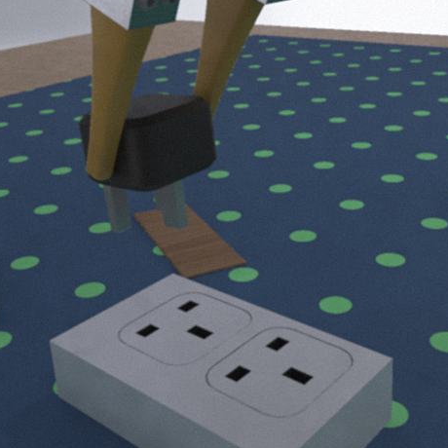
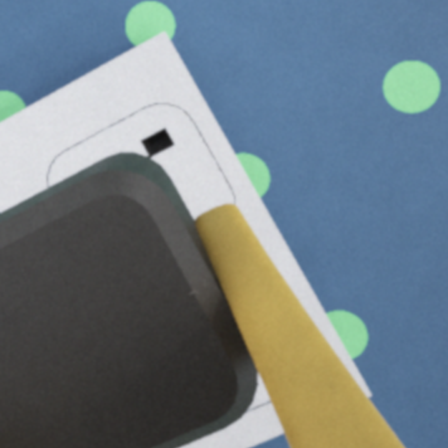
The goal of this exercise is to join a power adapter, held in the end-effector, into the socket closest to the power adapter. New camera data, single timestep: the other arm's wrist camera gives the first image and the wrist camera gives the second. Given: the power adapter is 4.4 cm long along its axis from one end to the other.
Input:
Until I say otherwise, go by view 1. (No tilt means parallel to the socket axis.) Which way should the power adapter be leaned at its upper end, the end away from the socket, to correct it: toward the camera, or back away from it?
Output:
Toward the camera
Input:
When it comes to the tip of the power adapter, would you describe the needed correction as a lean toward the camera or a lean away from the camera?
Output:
Away
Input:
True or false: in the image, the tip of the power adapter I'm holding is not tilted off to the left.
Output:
True
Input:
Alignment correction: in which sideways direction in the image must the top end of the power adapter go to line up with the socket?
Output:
Right
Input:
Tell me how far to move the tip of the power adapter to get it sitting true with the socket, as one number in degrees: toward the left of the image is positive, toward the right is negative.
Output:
3°
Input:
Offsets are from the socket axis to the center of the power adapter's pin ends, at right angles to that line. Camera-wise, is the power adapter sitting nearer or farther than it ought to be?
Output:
nearer
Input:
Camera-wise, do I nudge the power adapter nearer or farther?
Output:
farther
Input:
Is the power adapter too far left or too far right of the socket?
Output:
left
